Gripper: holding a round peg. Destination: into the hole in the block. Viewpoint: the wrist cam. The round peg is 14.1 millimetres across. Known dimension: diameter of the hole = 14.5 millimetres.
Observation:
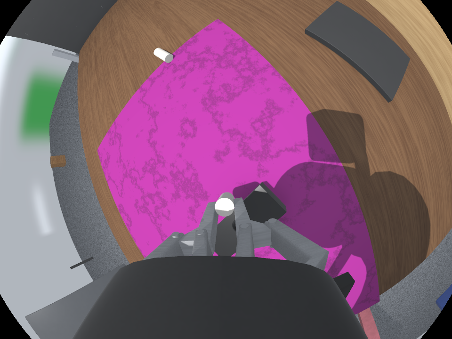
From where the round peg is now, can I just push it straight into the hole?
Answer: No. Tilt the round peg's back end 16° to the left and 7° toward the bottom of the picture, pivoting on its tip. Shift the round peg 1.2 cm to the right and 2.8 cm toward the bottom of the picture. Then slide it straight in.
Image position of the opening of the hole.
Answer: [239, 226]
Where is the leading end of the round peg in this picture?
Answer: [226, 199]
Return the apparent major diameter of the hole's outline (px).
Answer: 14 px
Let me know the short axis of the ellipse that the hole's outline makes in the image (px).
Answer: 12 px
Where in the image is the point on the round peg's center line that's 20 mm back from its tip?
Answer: [225, 203]
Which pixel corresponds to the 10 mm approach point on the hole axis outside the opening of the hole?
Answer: [236, 230]
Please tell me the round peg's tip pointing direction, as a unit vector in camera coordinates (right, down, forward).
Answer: [0.06, 0.03, 1.00]
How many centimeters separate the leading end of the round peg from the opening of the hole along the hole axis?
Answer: 0.5 cm
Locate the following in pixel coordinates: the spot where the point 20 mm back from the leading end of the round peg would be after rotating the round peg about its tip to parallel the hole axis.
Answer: [219, 205]
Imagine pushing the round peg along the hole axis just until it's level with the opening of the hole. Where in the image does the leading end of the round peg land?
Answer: [228, 198]
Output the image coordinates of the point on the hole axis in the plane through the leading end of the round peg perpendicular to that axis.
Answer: [238, 227]
